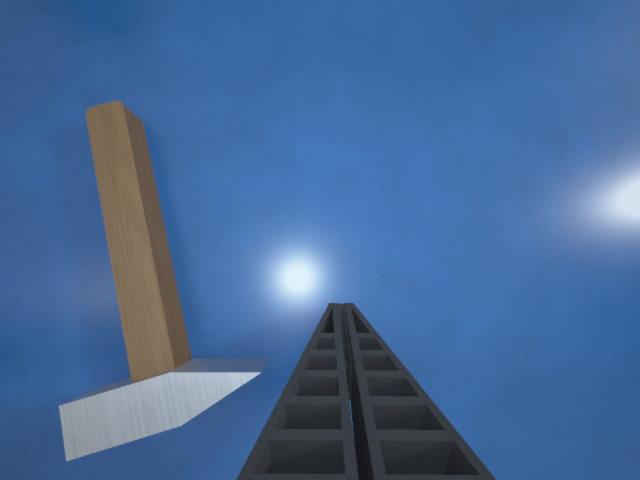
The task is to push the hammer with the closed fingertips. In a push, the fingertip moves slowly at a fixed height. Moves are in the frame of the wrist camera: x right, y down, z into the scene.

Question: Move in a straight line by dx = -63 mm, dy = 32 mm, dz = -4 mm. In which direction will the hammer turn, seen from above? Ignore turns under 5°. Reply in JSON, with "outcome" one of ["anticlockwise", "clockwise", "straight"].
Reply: {"outcome": "clockwise"}
